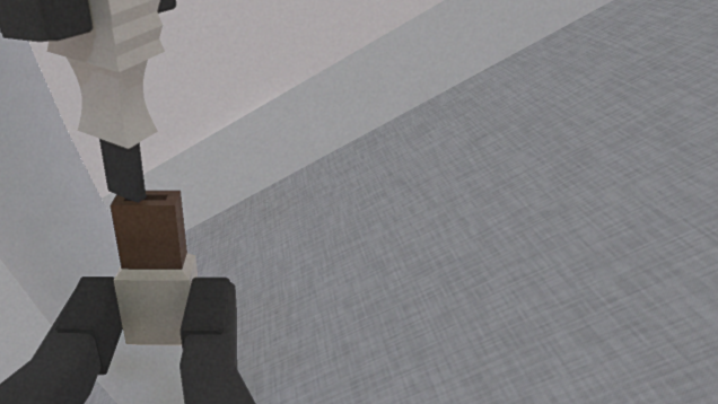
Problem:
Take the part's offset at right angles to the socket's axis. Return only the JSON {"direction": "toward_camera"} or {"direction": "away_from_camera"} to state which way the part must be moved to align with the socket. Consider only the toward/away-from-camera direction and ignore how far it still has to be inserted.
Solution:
{"direction": "toward_camera"}
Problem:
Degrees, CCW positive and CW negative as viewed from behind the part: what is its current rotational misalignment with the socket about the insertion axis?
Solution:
-30°
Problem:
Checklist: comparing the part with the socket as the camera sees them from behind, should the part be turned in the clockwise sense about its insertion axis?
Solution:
No
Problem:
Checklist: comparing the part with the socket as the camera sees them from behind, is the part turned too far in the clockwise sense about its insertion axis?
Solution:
Yes
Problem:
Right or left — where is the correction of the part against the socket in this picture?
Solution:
Right
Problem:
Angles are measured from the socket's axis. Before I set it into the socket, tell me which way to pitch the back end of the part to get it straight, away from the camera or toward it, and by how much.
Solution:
Away from the camera by 7°
